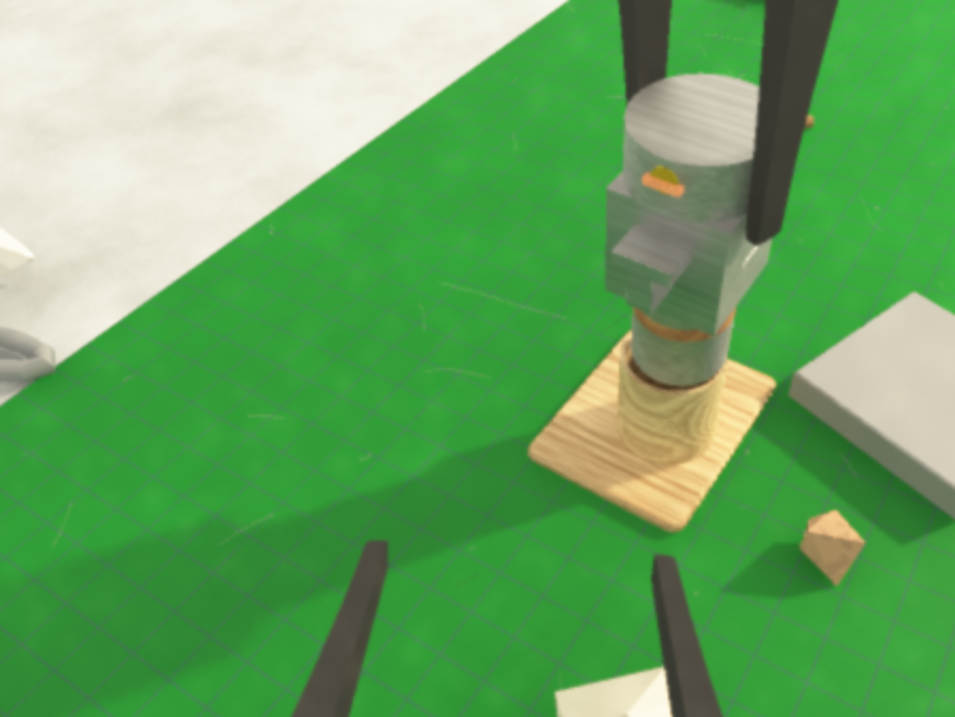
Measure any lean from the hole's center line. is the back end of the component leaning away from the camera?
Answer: no
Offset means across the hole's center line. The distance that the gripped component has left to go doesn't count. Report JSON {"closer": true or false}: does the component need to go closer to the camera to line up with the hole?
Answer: {"closer": false}
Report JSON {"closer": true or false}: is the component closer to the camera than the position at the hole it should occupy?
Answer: {"closer": true}
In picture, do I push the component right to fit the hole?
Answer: No
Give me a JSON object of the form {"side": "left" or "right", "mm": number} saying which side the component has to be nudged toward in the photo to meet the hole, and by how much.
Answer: {"side": "left", "mm": 1.1}
